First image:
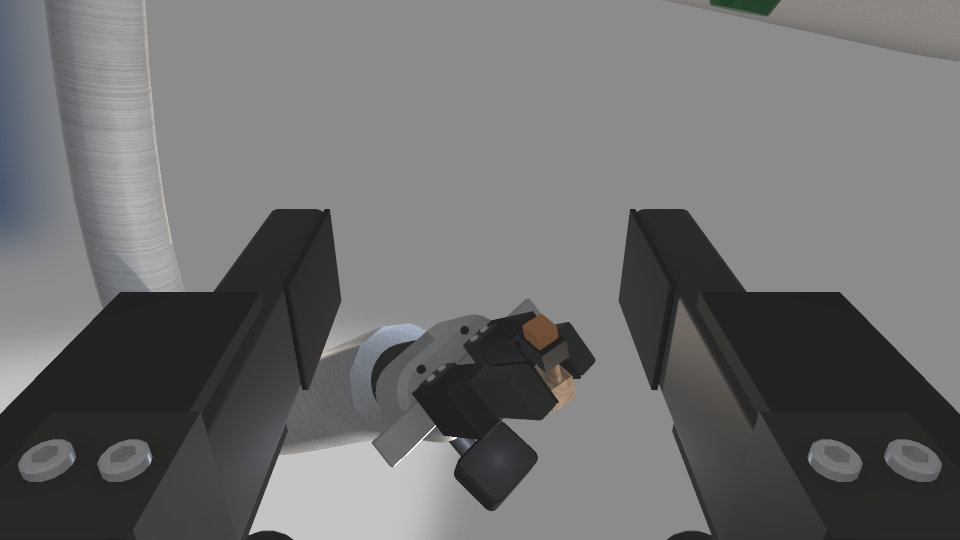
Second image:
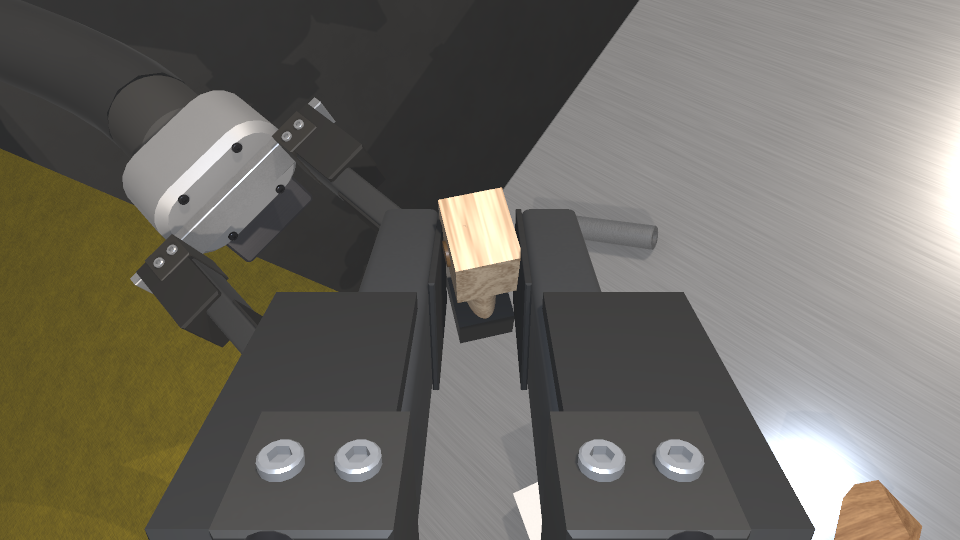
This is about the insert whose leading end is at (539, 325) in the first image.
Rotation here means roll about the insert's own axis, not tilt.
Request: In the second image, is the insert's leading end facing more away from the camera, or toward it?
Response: Away

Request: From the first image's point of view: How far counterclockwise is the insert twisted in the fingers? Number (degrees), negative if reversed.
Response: -14

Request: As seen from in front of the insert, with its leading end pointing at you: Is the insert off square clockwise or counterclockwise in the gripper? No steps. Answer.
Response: Clockwise

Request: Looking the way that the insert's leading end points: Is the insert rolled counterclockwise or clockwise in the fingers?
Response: Counterclockwise
